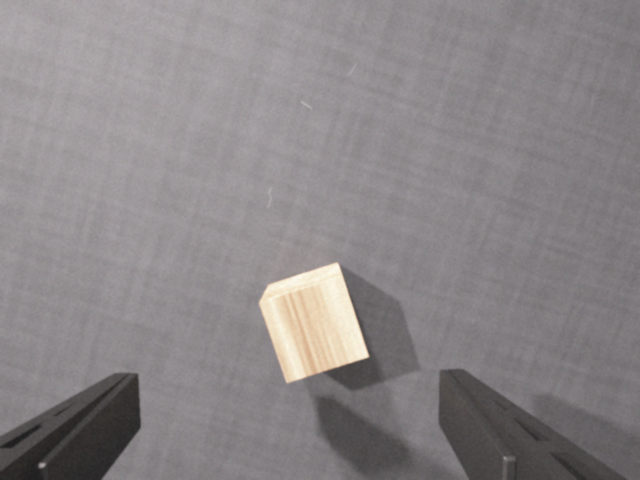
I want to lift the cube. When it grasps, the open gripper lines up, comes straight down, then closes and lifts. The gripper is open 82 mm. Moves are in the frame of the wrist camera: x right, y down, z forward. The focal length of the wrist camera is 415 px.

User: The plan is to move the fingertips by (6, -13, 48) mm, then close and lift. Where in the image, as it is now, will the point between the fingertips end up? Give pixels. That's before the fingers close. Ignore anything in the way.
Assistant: (313, 319)

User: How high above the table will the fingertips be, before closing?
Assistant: 17 mm

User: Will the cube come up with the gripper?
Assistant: Yes.

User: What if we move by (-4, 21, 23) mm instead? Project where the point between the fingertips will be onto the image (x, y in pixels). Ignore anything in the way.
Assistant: (283, 436)
